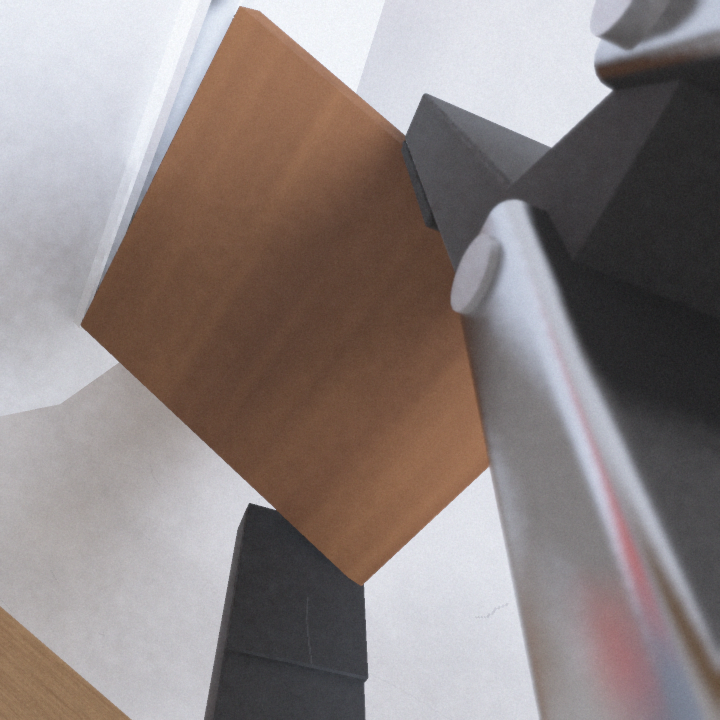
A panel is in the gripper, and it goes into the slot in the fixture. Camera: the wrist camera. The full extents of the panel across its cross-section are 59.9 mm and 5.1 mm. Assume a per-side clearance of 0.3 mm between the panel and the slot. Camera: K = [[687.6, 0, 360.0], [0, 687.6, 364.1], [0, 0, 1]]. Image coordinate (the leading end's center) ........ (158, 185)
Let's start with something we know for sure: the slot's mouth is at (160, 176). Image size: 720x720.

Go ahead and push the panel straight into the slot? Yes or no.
No. Tilt the panel's rear end 3° to the near side, pivoting on its leading end. Roll it 7° counterclockwise, as seen from its rear end. Shift the panel 1.2 mm toward the top of the picture. Then slide it straight in.

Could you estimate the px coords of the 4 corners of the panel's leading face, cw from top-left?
(238, 4), (258, 9), (100, 317), (79, 324)

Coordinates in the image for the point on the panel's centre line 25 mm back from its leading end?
(275, 291)

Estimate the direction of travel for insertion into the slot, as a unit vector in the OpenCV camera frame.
[-0.73, -0.67, 0.14]

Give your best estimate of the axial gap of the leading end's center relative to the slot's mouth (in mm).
0.8

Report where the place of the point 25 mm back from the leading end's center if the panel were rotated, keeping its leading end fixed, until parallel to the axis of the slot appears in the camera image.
(271, 290)

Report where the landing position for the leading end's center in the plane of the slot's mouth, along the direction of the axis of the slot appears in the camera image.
(155, 182)
